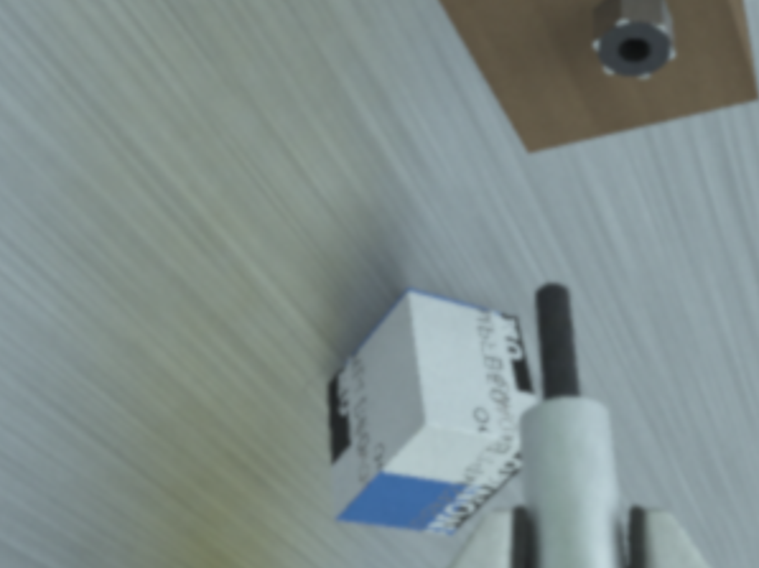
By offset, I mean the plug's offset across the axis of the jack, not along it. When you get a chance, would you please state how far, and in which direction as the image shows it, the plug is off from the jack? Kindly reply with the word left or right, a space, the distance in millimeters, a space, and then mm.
left 9 mm

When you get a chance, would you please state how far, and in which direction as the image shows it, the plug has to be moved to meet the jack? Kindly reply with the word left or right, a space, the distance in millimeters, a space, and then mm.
right 9 mm

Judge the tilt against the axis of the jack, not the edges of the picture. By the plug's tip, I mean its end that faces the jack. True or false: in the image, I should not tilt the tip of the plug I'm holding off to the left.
True

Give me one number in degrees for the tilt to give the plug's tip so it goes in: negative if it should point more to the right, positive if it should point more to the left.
-5°
